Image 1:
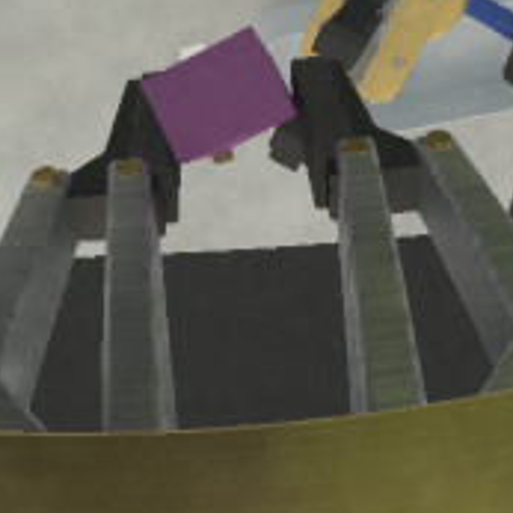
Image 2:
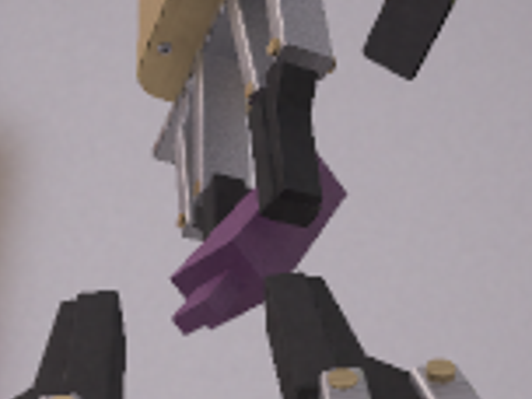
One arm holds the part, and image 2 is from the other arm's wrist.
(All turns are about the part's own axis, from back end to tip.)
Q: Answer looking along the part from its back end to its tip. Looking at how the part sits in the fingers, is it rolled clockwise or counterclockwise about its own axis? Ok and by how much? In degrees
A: Counterclockwise, 21°
